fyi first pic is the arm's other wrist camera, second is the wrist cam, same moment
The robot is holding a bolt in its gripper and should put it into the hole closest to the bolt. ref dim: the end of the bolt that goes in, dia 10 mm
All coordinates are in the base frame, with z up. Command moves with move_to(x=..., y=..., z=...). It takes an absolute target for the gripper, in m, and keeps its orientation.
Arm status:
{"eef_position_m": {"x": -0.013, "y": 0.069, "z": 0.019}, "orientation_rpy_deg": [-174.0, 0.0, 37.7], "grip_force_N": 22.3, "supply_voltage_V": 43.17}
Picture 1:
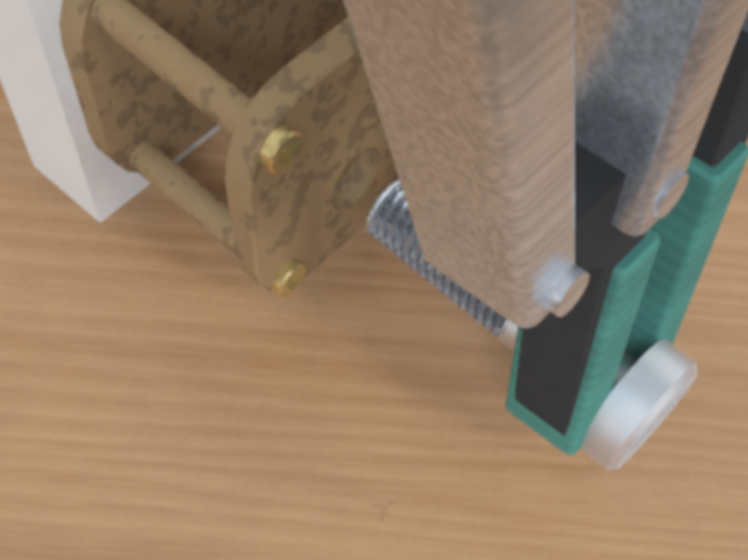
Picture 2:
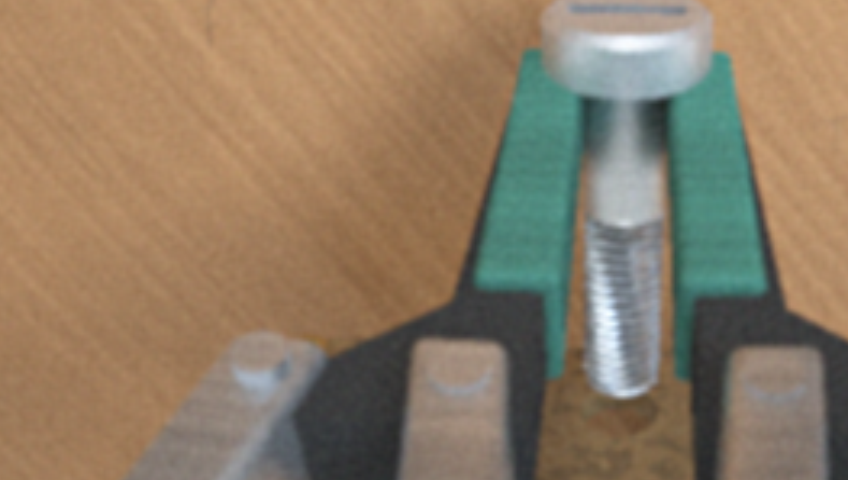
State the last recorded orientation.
[-174.0, 0.0, 37.7]
